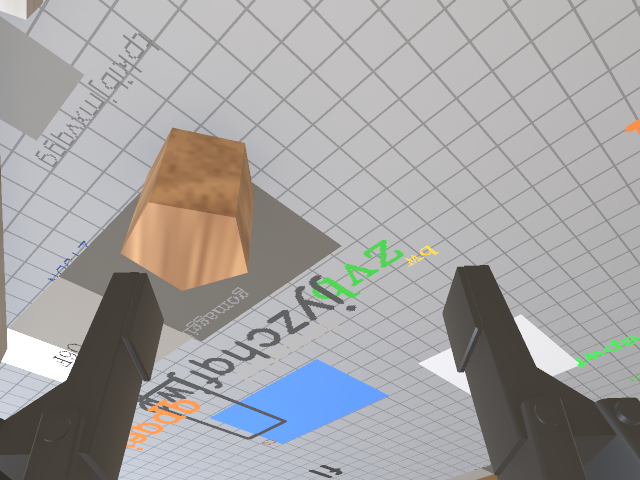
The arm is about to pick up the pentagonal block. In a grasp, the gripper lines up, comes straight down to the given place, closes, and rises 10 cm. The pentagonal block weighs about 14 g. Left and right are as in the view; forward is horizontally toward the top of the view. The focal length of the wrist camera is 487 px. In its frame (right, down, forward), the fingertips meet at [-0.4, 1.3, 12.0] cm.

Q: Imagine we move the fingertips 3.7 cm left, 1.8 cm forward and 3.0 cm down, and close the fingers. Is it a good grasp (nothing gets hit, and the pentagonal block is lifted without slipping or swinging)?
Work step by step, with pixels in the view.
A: Open fingertips: [21, 166] and [298, 162]
Their height above the table: 1.5 cm
Way in: clear.
The fingers overlap it by 1.7 cm from their tips.
Width at the pads: 2.5 cm
Once gripped, the pads press on it about 20° from head-on.
Weight: about 14 g
Center of mass: [196, 208], 1.2 cm horizontally from the middle of where it's gripped
The pads can hold that.
Answer: Yes
